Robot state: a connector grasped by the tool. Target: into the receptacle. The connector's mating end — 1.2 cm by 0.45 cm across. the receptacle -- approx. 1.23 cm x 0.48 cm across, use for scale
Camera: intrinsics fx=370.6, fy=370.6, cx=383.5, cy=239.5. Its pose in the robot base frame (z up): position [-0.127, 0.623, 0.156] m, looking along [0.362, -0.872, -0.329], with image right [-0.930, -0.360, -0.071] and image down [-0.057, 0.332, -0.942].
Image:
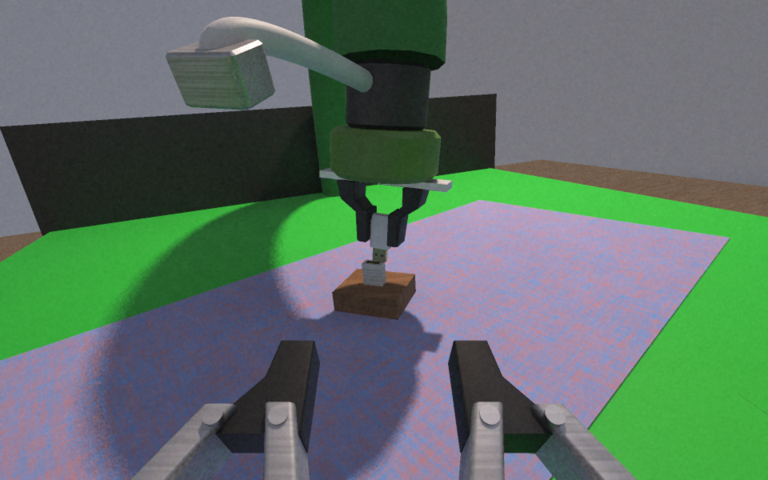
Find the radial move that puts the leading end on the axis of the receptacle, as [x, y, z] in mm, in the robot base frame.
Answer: [4.8, 3.2, 0.0]
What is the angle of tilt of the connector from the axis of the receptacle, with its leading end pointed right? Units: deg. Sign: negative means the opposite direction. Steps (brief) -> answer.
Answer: Leading end at [379, 260]
30 mm back along its center line: [381, 226]
If it were straight, that would be at [377, 226]
The difference has a component of 4.2 px right
At about 1.23 px/mm, that's 4.2 / 1.23 = 3.4 mm
Its rear end leans asin(3.4 / 30) = 7° that way, so its leading end points left
Final answer: -7
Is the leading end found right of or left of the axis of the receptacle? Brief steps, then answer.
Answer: Leading end at [379, 260], receptacle at [373, 262]
Gap along the axis ≈ 0.8 mm
Pushed straight in, it lands at [379, 261]
Its miss has a component of 6.7 px right
Scale that way ≈ 1.19 px/mm
Offset = 6.7 / 1.19 = 5.6 mm
Final answer: right
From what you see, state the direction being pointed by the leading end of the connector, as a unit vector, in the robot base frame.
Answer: [0.11, 0.05, -0.99]
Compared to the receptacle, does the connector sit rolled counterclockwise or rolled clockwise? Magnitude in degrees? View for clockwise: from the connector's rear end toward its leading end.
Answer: Can't tell exactly from this view: somewhere between 24° clockwise and 9° counterclockwise. I'd look again from closer, or from another side.
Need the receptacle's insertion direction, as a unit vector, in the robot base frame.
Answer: [0.00, 0.00, -1.00]
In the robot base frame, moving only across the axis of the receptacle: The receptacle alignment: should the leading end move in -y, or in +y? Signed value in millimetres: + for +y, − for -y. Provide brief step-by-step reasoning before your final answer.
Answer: Move right ≈ -5.6 mm, along [-0.91, -0.41, 0.00]
Move away from the camera ≈ -1.0 mm, along [0.41, -0.91, 0.00]
y: -5.6 × -0.41 + -1.0 × -0.91 = 3.2 mm
Final answer: 3.2
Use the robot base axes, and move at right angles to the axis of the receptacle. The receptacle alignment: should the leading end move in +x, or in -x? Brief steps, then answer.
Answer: Move right ≈ -5.6 mm, along [-0.91, -0.41, 0.00]
Move away from the camera ≈ -1.0 mm, along [0.41, -0.91, 0.00]
x: -5.6 × -0.91 + -1.0 × 0.41 = 4.7 mm
Final answer: +x
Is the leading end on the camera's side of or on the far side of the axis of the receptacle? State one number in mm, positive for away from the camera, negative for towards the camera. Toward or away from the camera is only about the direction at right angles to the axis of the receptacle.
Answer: 1.0
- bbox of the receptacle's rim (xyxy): [365, 260, 381, 264]
